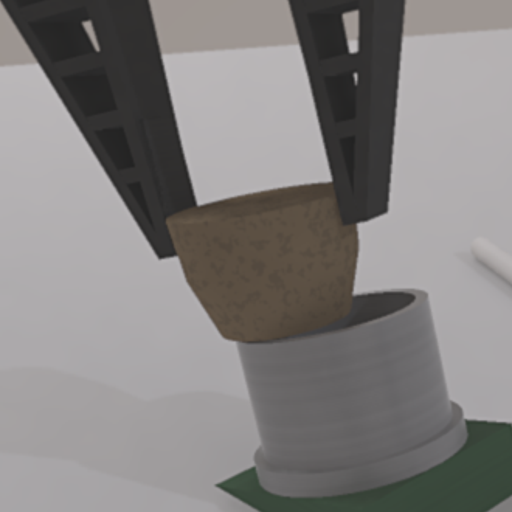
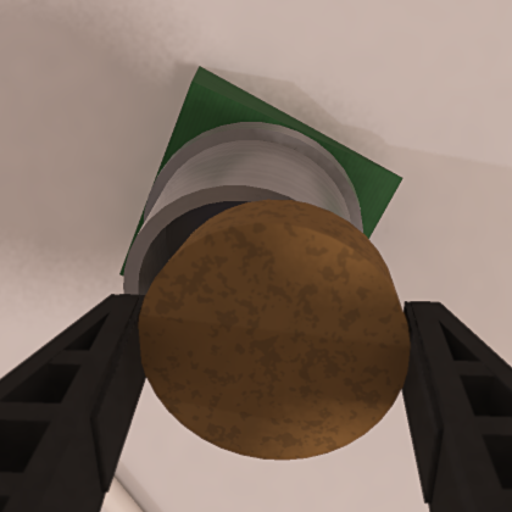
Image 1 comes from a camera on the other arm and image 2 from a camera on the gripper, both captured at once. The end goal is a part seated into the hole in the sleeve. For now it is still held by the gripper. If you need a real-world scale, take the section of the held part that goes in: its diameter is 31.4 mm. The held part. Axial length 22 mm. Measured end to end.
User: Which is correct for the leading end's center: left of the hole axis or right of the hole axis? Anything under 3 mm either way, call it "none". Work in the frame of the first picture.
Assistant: Left
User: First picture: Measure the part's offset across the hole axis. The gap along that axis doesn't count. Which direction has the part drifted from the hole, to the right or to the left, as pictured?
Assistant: It has drifted to the left.
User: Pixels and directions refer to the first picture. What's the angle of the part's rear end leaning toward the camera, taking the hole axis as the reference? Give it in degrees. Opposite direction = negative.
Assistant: 3
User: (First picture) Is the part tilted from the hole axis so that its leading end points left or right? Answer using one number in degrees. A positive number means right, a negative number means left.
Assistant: -1
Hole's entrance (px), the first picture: (331, 314)
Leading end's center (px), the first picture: (286, 321)
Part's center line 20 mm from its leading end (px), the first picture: (263, 213)
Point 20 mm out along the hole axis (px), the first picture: (307, 207)
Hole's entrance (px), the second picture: (239, 297)
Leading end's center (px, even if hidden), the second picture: (285, 276)
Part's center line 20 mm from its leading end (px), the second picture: (273, 342)
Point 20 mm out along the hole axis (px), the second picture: (224, 370)
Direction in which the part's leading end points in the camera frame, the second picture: [0.10, -0.45, 0.89]
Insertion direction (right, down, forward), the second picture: [0.06, -0.48, 0.87]
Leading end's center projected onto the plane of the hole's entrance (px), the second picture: (286, 274)
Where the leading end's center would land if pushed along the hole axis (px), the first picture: (287, 325)
